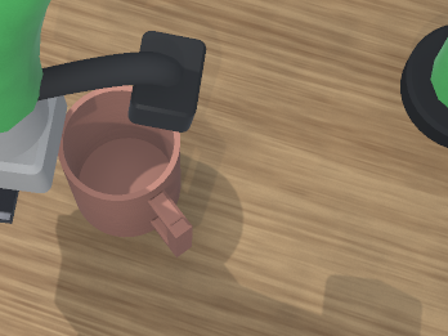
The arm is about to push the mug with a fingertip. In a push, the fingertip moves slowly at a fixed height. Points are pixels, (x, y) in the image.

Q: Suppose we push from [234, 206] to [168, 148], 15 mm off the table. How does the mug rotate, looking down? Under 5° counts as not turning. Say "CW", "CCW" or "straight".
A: CCW
